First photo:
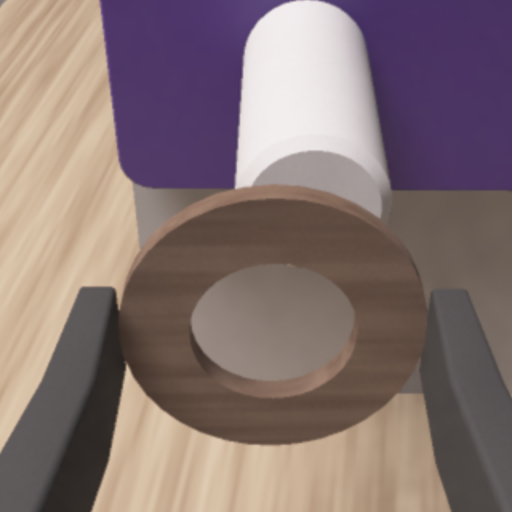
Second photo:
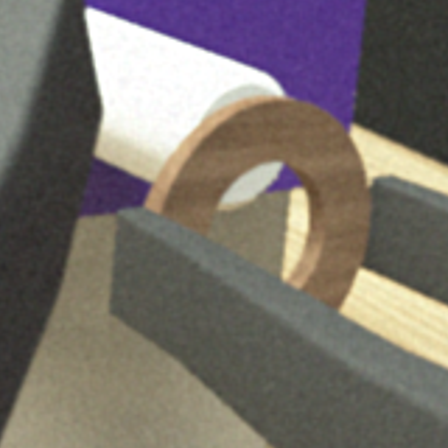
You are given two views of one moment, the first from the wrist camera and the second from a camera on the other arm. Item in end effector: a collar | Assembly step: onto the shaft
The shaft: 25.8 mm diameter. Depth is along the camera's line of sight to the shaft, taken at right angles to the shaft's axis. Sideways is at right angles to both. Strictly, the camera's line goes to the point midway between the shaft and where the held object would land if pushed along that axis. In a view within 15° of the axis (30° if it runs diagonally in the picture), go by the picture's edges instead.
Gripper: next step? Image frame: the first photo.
Tilt the collar's rear end 3.2 degrees further from the camera, pivoting on its leading end. Move the collar 7 mm to the right and 12 mm nearer to the camera. Then slide it straight on.

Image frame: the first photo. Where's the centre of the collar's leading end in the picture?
[272, 318]

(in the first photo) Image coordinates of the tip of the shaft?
[313, 211]

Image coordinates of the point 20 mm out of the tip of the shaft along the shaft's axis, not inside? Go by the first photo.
[317, 286]

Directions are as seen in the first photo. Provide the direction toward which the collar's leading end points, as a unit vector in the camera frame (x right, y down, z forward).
[-0.02, -0.62, 0.79]

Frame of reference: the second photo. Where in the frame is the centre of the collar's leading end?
[250, 232]

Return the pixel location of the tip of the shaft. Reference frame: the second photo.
[241, 143]

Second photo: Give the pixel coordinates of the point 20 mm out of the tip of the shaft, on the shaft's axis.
[312, 173]

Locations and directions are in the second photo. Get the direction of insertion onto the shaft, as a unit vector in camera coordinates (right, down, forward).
[-0.70, -0.23, 0.68]

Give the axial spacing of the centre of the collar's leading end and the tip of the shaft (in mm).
13

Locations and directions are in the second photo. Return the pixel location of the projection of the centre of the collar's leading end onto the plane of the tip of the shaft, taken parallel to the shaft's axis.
[205, 211]

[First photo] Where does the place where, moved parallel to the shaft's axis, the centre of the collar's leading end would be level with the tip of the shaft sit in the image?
[273, 269]
